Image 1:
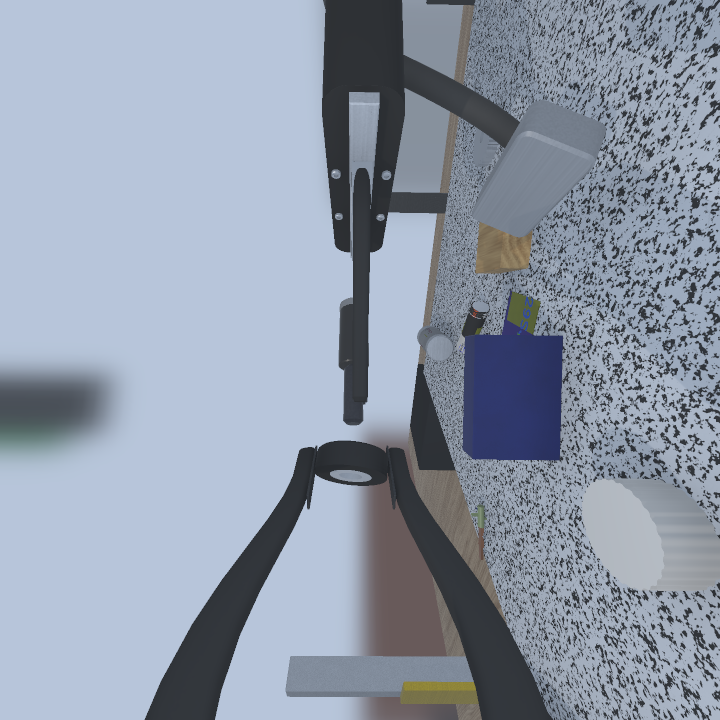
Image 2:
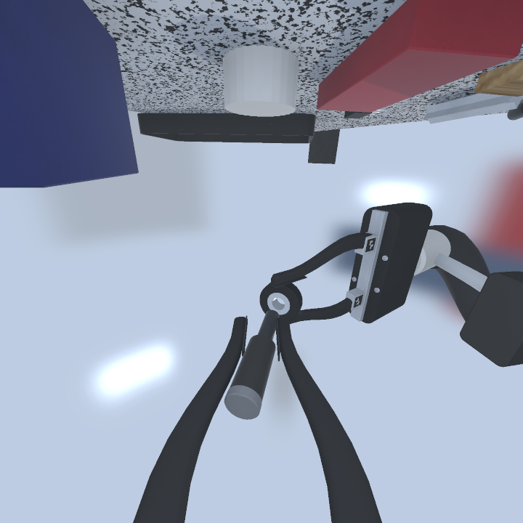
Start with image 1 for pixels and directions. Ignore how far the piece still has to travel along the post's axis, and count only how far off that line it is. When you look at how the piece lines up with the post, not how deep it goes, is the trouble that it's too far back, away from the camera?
No

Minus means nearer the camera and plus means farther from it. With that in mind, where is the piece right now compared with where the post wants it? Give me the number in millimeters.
-1.4 mm

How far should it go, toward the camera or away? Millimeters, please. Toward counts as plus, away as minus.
-1.4 mm

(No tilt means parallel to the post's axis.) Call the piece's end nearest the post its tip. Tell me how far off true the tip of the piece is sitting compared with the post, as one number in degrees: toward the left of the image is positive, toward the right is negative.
-6°

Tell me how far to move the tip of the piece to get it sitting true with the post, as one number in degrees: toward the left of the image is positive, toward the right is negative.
6°

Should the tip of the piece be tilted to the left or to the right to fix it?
The tip should be tilted to the left.

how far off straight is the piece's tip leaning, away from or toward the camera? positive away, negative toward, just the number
+10°
